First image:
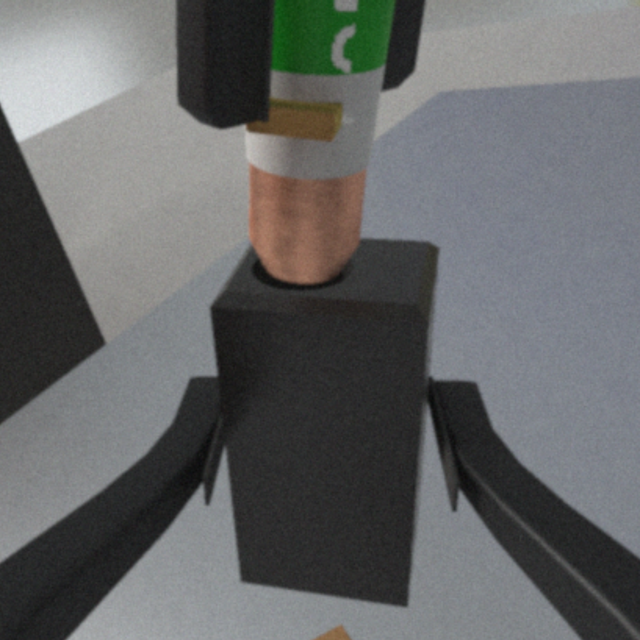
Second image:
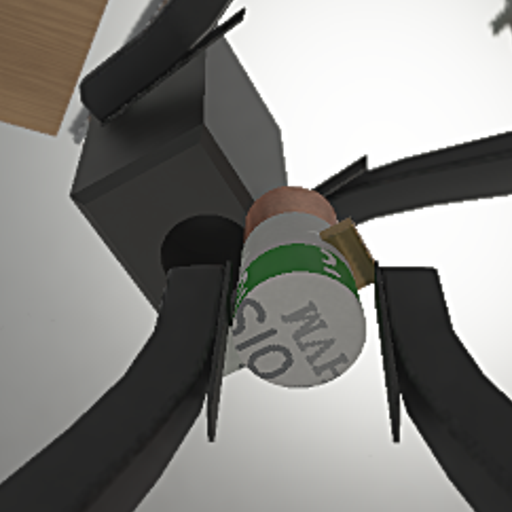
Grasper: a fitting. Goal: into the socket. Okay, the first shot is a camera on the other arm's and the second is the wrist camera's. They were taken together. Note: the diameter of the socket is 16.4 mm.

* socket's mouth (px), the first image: (302, 267)
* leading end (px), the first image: (302, 264)
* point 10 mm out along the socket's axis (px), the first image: (300, 207)
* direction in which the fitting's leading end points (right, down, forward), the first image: [-0.04, 0.81, 0.58]
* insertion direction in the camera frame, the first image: [0.04, 0.83, 0.56]
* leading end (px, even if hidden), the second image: (290, 217)
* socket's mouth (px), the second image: (208, 256)
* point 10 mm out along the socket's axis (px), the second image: (207, 287)
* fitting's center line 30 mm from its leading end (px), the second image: (298, 311)
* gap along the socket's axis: 9.0 mm
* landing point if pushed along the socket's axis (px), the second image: (287, 191)
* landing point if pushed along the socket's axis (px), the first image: (304, 323)
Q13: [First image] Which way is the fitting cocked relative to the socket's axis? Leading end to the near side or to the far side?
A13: far side
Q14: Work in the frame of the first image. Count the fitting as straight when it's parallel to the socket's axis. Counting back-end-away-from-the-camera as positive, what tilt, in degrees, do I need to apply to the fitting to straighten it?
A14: 2 degrees
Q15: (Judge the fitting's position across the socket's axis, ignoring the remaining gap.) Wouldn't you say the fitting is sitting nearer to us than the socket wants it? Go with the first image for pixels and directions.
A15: Yes
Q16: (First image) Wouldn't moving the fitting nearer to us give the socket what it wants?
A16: No
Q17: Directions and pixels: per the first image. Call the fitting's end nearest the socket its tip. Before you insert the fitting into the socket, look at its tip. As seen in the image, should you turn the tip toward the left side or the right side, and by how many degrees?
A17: The right side, 4 degrees
